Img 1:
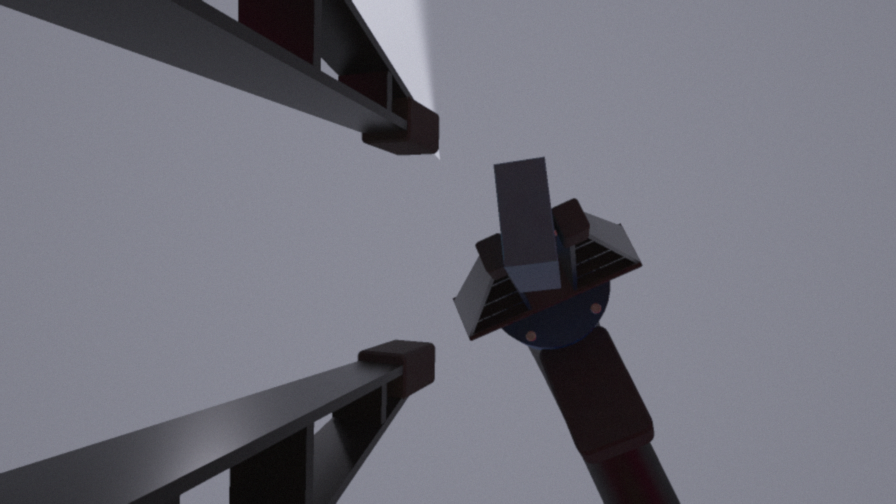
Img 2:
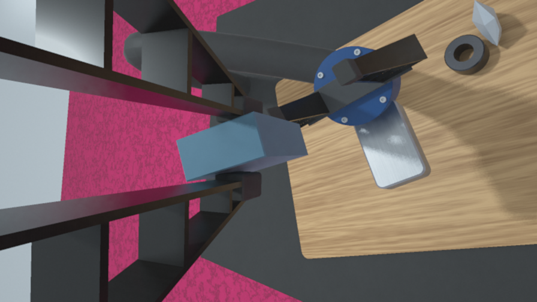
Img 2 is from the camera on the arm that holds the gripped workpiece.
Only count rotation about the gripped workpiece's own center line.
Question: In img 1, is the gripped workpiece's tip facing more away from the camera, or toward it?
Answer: Toward
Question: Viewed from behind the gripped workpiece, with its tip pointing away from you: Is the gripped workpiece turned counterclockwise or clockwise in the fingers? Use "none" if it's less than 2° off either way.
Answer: Counterclockwise
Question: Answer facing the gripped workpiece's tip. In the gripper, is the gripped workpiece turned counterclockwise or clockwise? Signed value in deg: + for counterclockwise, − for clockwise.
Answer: -17.8
